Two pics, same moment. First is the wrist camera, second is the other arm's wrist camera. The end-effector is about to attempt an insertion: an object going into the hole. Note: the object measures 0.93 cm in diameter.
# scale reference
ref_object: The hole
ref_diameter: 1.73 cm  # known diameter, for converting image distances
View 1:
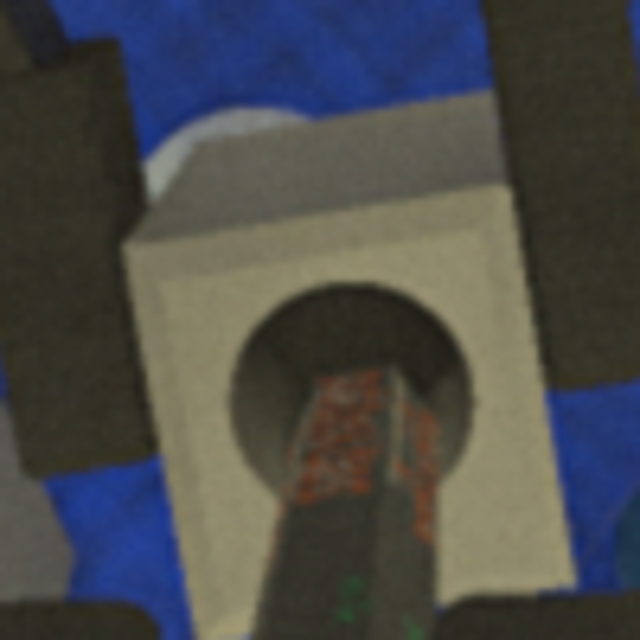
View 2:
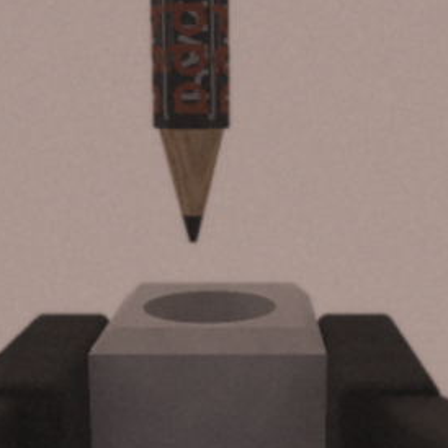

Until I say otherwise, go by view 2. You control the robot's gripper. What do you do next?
It's lined up and straight, so guide it straight in.
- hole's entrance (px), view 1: [351, 402]
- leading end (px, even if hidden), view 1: [370, 390]
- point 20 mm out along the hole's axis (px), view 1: [343, 462]
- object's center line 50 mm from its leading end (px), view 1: [349, 572]
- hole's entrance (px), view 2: [209, 305]
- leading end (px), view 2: [193, 242]
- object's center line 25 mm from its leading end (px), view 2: [190, 36]
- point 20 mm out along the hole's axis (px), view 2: [208, 151]
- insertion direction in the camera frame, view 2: [0.00, 0.98, 0.20]
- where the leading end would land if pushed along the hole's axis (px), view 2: [194, 310]
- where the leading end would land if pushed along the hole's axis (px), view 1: [372, 366]
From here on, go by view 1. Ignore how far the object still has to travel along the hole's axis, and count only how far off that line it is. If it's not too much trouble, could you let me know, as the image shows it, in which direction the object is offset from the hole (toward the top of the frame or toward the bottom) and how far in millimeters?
Toward the top of the frame, 2.6 mm
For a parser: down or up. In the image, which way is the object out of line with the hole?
up
